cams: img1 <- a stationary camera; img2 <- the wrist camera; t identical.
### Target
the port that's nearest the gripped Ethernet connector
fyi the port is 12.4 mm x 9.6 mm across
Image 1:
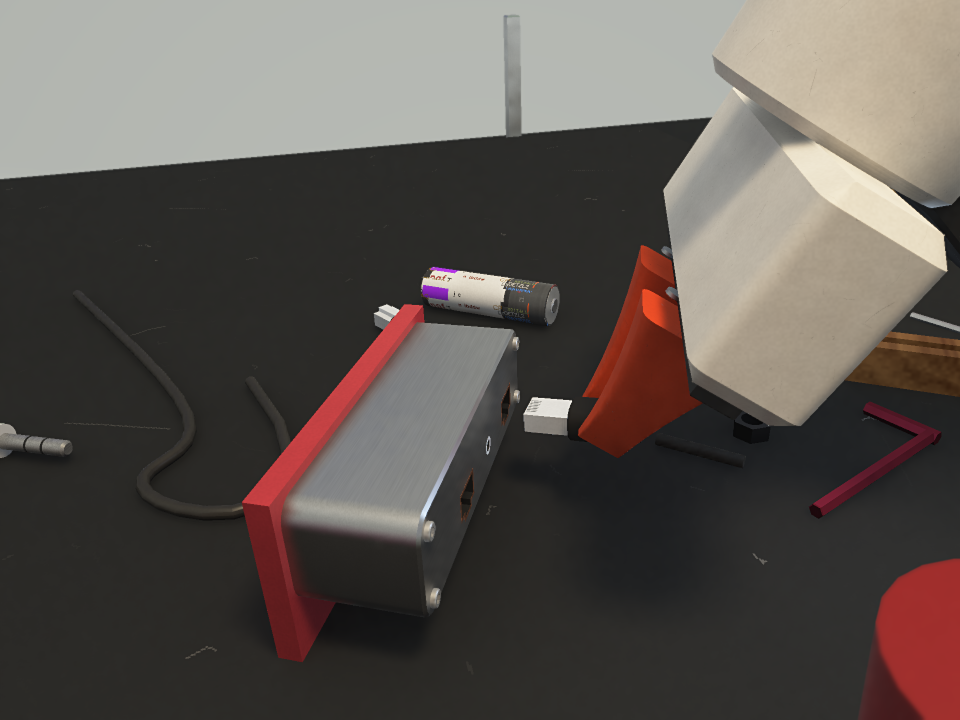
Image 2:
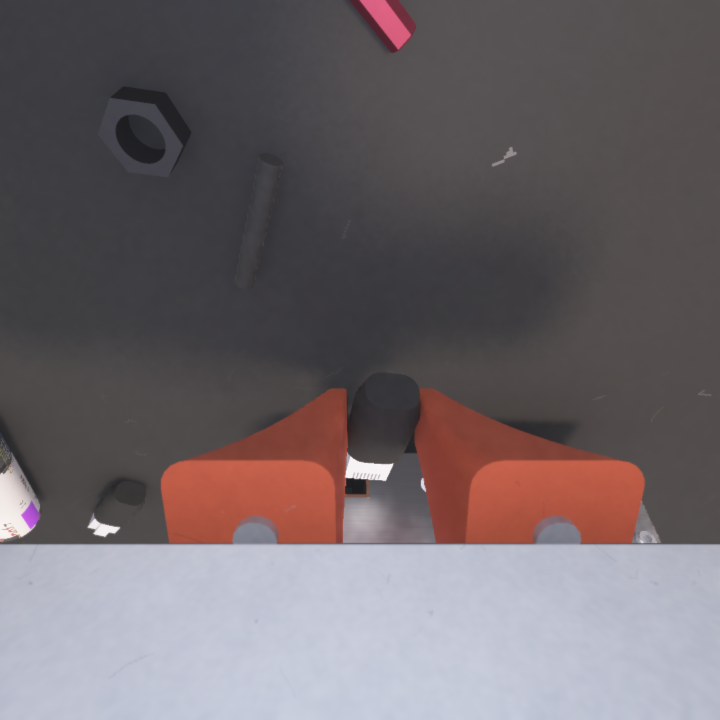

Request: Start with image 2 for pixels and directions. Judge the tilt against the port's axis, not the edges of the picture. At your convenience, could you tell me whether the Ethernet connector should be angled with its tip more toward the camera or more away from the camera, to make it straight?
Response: Toward
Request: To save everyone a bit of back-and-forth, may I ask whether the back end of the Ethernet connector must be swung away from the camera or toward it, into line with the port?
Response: Away
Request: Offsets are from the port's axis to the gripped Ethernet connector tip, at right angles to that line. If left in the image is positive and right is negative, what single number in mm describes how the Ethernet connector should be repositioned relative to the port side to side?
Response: +5.1 mm
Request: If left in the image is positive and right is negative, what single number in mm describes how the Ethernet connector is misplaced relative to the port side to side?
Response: -5.1 mm
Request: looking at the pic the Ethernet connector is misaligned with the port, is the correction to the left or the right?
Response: to the left
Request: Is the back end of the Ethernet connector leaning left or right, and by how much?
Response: Right, 5°
